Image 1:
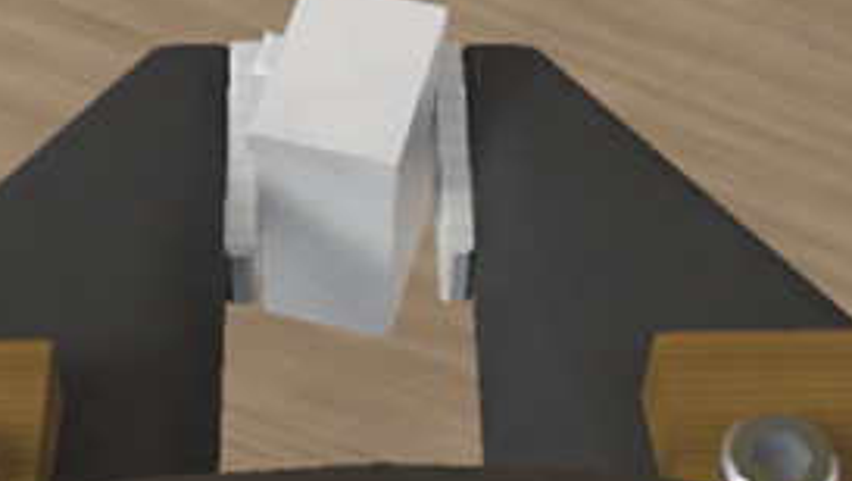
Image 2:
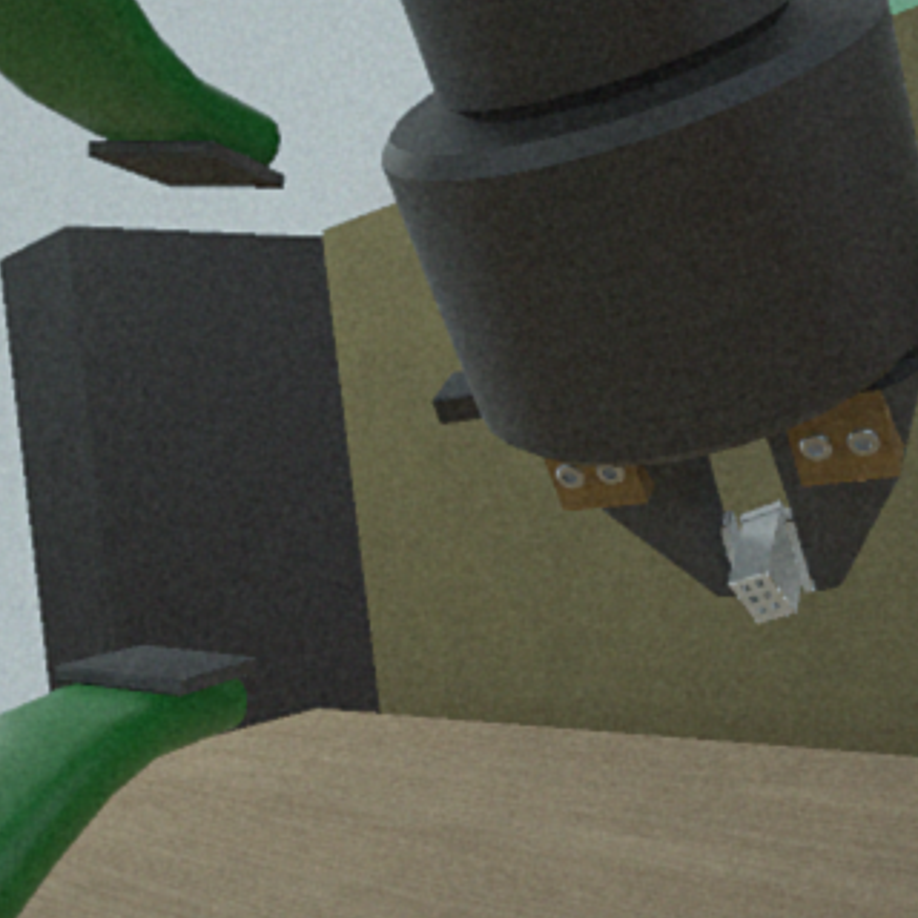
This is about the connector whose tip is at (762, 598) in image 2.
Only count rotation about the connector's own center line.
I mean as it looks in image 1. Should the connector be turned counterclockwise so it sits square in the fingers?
yes

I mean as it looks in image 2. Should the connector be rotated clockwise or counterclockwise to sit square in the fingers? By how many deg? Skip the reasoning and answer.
clockwise, 16.0°

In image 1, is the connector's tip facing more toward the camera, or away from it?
away
